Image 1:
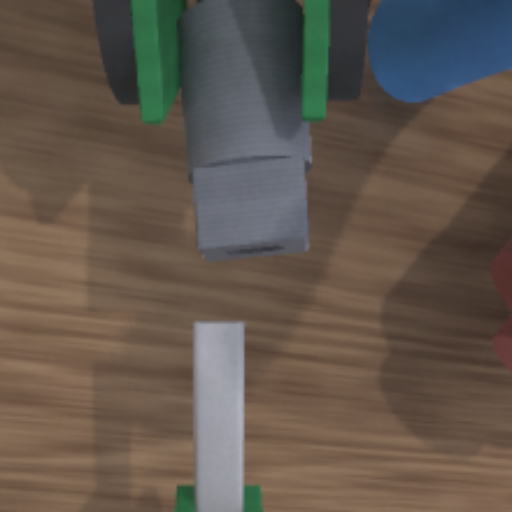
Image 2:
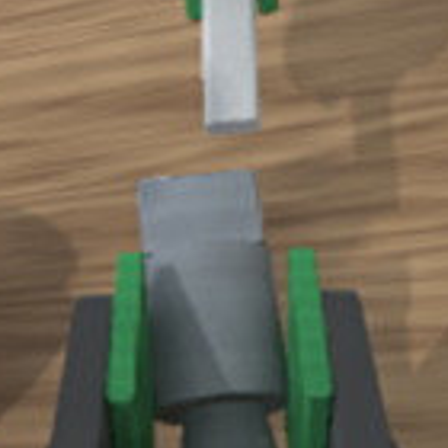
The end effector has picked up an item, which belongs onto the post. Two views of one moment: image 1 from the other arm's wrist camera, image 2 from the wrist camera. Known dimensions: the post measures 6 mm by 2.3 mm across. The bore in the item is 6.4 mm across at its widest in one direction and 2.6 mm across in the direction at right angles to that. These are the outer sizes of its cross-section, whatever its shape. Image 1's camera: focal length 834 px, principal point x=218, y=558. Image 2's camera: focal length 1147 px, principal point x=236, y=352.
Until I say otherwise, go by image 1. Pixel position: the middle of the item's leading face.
x=254, y=250
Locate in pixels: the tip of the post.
x=218, y=322
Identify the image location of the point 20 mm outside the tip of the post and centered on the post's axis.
x=218, y=128
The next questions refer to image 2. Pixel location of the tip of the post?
x=232, y=127
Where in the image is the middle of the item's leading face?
x=196, y=190
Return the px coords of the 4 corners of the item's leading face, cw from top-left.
x=135, y=179, x=255, y=166, x=252, y=201, x=140, y=213
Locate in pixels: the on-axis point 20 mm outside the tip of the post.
x=238, y=287
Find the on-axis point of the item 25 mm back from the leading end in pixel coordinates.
x=225, y=422
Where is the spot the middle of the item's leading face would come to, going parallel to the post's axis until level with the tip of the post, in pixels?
x=195, y=131
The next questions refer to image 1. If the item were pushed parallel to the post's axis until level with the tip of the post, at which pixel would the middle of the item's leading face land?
x=253, y=322
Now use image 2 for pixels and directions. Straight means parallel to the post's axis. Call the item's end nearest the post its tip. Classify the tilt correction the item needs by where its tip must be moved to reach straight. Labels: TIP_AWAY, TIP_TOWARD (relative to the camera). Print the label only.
TIP_AWAY
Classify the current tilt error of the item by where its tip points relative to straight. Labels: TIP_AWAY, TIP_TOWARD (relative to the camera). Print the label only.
TIP_TOWARD
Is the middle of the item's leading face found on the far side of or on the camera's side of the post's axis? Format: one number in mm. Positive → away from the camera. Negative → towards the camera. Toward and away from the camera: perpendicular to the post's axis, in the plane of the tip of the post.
1
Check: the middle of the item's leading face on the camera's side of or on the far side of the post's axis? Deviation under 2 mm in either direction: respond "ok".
ok
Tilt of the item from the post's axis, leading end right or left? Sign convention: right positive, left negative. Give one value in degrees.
-6
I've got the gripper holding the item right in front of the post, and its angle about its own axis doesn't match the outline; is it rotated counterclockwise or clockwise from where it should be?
It's rotated 6° clockwise from where it should be.
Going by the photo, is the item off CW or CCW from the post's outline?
It's off 6° CW.
